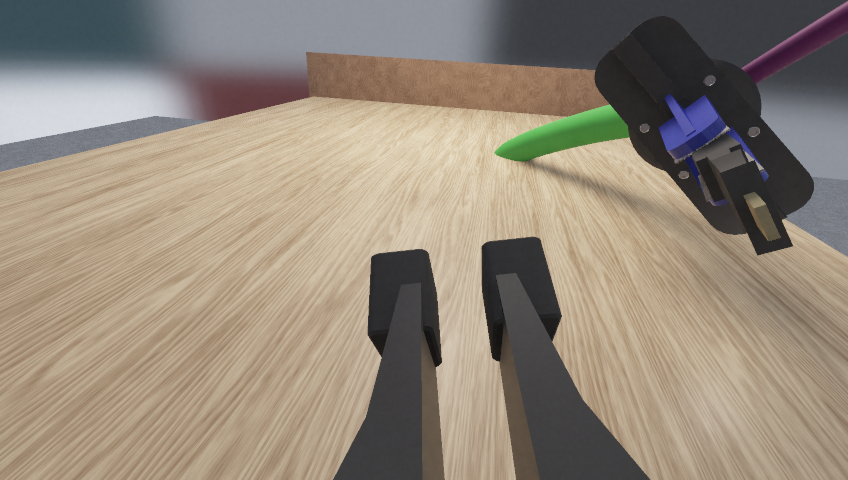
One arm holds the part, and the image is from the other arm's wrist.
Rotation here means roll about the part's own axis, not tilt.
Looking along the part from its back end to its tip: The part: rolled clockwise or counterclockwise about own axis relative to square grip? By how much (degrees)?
13° counterclockwise
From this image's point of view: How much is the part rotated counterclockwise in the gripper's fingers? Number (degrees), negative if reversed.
-13
